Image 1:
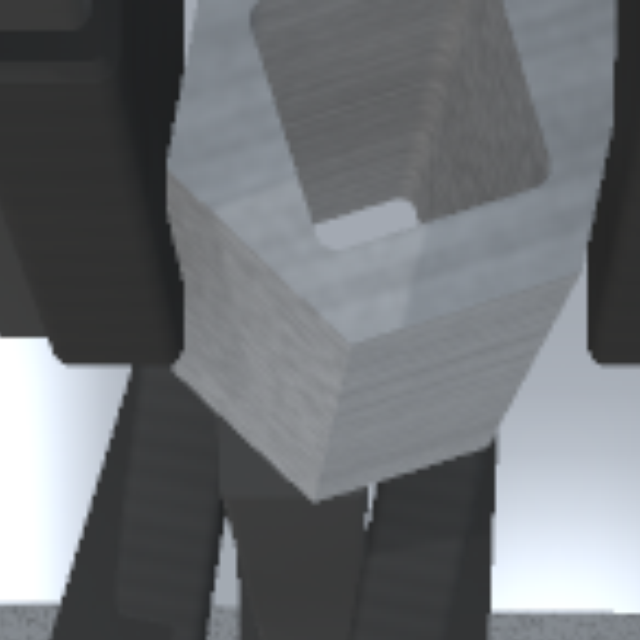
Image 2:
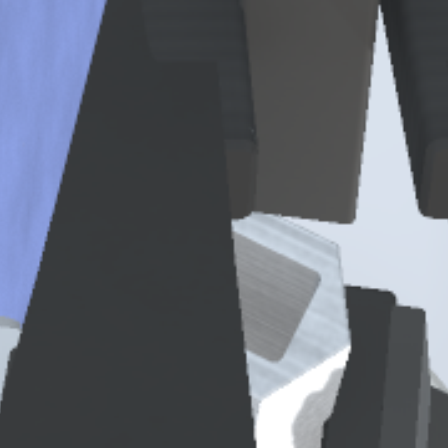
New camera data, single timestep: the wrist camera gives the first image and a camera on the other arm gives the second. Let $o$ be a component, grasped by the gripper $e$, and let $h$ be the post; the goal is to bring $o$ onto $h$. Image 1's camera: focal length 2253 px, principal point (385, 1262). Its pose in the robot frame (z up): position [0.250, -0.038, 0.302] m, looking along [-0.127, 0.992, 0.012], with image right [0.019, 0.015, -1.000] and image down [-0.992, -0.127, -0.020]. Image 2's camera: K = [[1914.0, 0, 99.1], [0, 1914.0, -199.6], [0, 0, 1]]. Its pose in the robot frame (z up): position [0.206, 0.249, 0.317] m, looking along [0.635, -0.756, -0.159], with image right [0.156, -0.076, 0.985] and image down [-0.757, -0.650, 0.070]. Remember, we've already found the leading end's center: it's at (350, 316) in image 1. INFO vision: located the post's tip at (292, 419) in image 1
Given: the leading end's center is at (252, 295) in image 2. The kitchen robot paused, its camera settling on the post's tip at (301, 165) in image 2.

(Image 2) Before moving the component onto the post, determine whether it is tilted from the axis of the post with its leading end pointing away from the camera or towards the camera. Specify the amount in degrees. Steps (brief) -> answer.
Leading end at (252, 295)
10 mm back along its center line: (243, 340)
If it were straight, that would be at (250, 342)
The difference has a component of 1.2 px away from the camera
At about 9.91 px/mm, that's 1.2 / 9.91 = 0.1 mm
Its tail end leans asin(0.1 / 10) = 1° that way, so its leading end points towards the camera
So: towards, 1°
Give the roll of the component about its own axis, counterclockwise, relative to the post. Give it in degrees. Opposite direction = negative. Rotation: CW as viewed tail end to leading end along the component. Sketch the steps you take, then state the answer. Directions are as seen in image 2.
Across its leading end, its midline runs from (162, 250) to (345, 341)
Matched to the post, that would run from (152, 277) to (353, 312)
So it's rolled about 18° counterclockwise
So: 18
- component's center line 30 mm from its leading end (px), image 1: (401, 94)
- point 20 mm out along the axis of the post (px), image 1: (283, 329)
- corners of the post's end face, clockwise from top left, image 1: (217, 340), (367, 341), (367, 497), (218, 496)
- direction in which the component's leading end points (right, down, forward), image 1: [-0.08, -0.12, 0.99]
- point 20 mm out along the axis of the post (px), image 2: (294, 278)
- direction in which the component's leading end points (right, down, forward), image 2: [0.02, -0.63, -0.77]
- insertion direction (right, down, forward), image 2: [-0.05, -0.65, -0.76]
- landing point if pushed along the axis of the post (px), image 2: (255, 163)
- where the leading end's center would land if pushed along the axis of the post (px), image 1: (351, 425)
